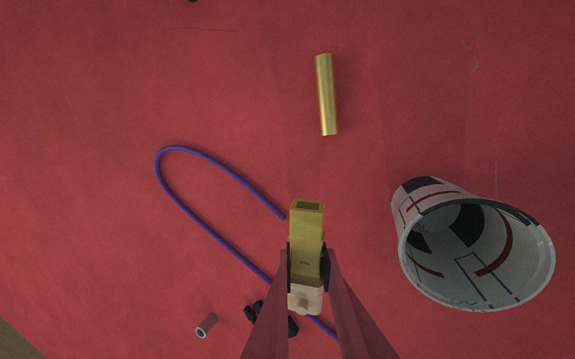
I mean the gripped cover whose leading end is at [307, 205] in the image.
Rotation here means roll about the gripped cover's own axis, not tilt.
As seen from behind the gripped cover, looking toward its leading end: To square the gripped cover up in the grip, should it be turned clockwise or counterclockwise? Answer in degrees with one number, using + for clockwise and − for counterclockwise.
13
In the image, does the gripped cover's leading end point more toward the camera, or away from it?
toward
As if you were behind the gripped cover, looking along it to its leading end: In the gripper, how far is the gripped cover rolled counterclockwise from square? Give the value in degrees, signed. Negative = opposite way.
13
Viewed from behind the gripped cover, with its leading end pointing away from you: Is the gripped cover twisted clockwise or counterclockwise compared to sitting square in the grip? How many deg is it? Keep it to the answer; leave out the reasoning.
13° counterclockwise
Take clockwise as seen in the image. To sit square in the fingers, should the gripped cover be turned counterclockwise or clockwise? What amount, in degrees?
13° counterclockwise
